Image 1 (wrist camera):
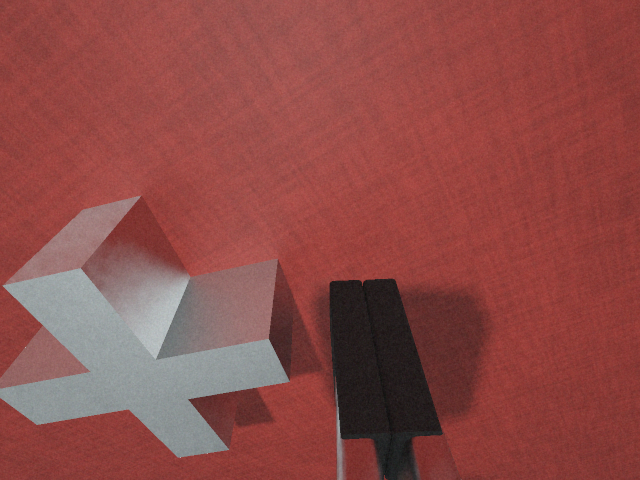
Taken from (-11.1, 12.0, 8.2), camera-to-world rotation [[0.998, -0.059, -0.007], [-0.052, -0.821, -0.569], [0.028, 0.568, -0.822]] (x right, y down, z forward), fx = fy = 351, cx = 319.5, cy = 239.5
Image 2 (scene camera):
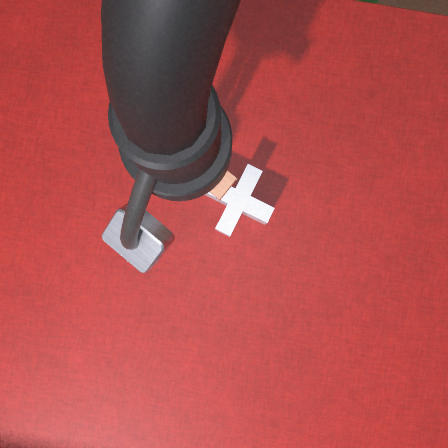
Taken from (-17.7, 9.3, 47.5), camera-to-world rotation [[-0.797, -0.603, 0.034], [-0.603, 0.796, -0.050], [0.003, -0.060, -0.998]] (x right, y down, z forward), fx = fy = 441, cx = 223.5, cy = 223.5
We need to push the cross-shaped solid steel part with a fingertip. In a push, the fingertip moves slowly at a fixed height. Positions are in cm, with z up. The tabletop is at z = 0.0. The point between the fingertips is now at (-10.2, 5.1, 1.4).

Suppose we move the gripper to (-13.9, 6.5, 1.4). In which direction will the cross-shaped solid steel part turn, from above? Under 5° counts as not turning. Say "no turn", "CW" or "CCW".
CCW

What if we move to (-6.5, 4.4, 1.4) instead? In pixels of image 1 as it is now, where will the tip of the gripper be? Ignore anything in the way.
(491, 313)
